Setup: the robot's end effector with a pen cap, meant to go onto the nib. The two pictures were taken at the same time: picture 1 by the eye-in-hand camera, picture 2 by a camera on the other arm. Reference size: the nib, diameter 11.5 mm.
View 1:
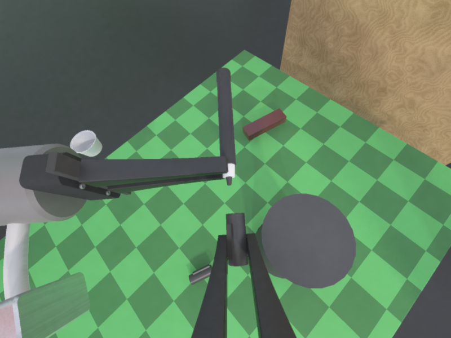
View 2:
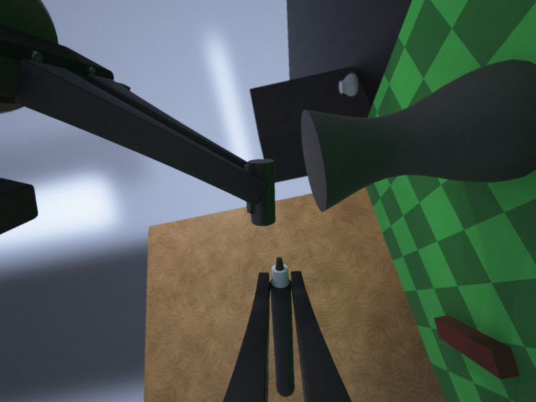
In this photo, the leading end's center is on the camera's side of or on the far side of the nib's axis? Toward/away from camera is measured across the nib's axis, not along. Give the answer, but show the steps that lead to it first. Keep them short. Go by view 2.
View 2: leading end at (263, 221), nib at (279, 258)
View 1: leading end at (235, 213), nib at (229, 185)
Let g be the gap along the axis, d the offset away from view 2's camera, and s the offset to the right in view 2
s ≈ -8.3 mm
In view 2 it looks 22.3 mm out along the axis: 0.84 g + 0.54 d + 0.02 s = 22.3
In view 1 it looks 3.3 mm across the axis (right is positive): 1.0 d + 0.05 s = 3.3
Solving: g = 24.4 mm, d = 3.7 mm
Answer: Far side

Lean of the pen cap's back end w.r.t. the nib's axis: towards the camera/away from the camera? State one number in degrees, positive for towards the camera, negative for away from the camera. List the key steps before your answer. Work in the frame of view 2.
If it were straight, the pen cap would be seen about 66° from end-on
It's seen about 67° from end-on
Its back end leans 67 - 66 = 1° away from the camera, so its leading end points towards the camera
Answer: -1

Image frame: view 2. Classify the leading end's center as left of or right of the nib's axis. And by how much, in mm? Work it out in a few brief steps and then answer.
Leading end at (263, 221), nib at (279, 258)
Gap along the axis ≈ 24.3 mm
Pushed straight on, it lands at (265, 256)
Its miss has a component of 13.2 px left
Scale that way ≈ 1.59 px/mm
Offset = 13.2 / 1.59 = 8.3 mm
Answer: Left, 8.3 mm

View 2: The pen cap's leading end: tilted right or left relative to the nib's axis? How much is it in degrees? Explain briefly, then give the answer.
Leading end at (263, 221)
30 mm back along its center line: (261, 172)
If it were straight, that would be at (260, 172)
The difference has a component of 1.3 px right
At about 1.77 px/mm, that's 1.3 / 1.77 = 0.7 mm
Its back end leans asin(0.7 / 30) = 1° that way, so its leading end points left
Answer: Left, 1 degree
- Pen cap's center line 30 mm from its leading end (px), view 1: (237, 254)
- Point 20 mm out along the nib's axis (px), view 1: (230, 208)
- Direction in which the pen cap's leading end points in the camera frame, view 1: [-0.06, -0.97, 0.25]
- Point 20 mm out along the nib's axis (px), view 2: (277, 229)
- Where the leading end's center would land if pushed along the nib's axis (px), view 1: (233, 182)
